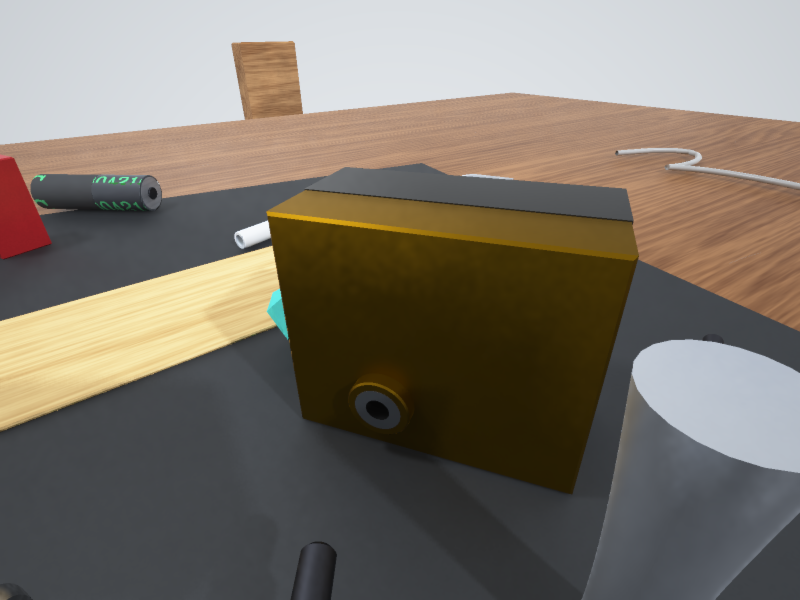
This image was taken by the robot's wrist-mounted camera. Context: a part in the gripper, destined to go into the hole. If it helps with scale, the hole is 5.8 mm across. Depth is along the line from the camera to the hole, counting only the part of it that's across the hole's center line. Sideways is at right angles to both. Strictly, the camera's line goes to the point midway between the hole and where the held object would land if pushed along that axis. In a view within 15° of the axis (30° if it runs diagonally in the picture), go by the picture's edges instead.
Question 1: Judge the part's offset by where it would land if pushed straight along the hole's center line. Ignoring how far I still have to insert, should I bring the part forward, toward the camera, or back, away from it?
I should bring it back.
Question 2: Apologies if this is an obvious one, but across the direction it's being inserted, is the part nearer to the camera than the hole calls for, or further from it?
nearer
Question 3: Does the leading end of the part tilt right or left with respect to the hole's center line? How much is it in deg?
left, 18 deg
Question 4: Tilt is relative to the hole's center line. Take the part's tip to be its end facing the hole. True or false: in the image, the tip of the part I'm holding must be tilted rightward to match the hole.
True
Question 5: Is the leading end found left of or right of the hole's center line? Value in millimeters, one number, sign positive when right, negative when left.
2.9
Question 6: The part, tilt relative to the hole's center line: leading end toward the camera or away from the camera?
away
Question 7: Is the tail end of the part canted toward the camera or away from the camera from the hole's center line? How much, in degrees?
toward, 9 deg
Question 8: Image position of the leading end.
(319, 549)
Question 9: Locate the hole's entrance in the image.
(377, 410)
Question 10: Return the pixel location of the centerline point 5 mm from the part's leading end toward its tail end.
(313, 583)
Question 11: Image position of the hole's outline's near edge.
(381, 402)
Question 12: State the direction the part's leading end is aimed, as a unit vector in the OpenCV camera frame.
[0.02, -0.49, 0.87]
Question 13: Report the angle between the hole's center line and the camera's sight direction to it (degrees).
50 deg
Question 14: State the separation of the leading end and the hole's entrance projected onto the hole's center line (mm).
35.3 mm
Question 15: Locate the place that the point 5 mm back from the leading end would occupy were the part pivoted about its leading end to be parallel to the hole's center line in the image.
(302, 581)
